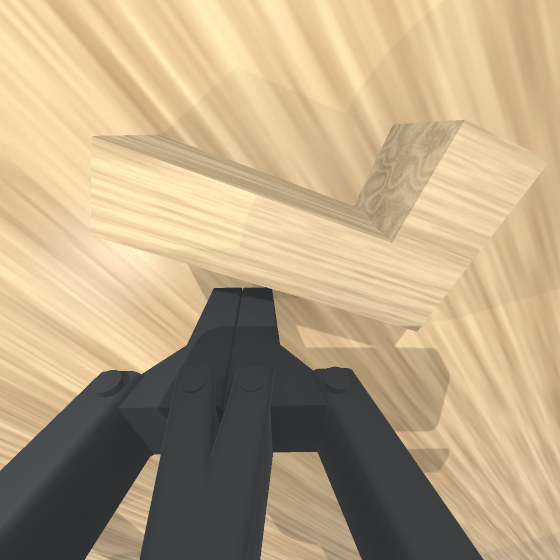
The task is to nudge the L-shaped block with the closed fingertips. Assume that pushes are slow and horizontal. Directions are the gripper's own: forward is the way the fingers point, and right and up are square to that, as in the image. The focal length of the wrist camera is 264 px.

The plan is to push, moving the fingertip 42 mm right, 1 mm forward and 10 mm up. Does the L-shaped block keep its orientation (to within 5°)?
No.

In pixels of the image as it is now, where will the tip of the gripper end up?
(392, 282)
